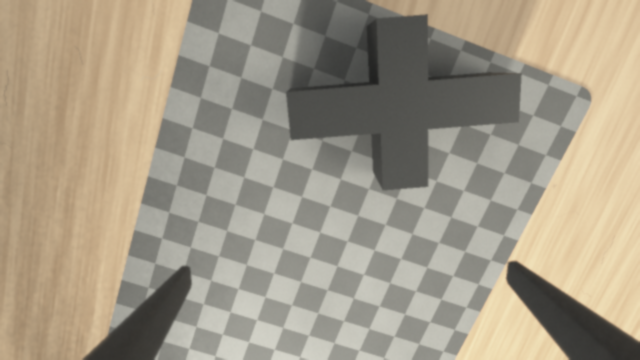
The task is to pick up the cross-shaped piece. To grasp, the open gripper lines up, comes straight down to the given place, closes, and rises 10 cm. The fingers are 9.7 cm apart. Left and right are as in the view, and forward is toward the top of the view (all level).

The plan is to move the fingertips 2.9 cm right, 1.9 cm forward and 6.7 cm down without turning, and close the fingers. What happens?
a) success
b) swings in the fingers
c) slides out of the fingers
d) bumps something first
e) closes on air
a

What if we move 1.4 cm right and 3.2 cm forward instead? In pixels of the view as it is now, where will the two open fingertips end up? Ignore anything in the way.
(232, 173) and (570, 169)

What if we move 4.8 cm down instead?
(225, 218) and (454, 214)

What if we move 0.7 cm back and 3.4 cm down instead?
(218, 247) and (464, 243)
